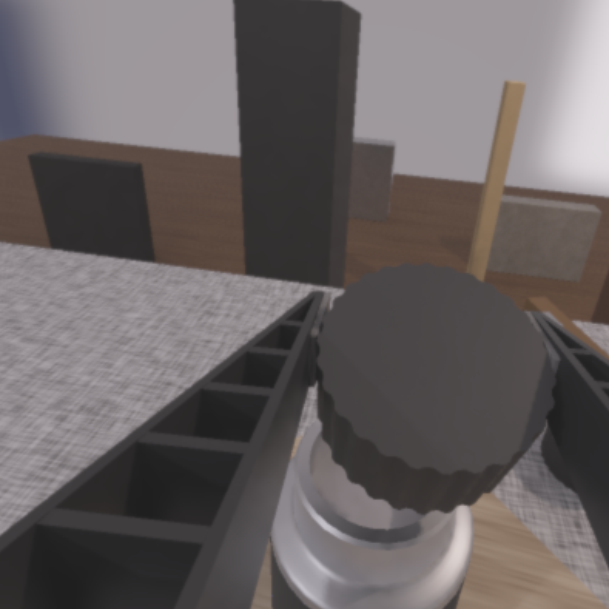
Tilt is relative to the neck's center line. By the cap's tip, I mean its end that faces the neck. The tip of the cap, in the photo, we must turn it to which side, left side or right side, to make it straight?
right
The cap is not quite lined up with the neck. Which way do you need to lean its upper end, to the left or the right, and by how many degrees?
To the left, 4°
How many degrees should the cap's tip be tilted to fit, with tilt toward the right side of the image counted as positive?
4°
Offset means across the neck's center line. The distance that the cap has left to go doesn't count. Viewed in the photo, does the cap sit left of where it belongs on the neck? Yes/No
No
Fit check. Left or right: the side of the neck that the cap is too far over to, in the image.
Right
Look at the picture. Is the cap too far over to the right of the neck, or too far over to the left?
right
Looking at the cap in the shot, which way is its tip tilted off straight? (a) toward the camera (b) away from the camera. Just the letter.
b
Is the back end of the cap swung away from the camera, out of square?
No
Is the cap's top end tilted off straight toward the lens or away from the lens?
Toward the lens, 19 degrees.
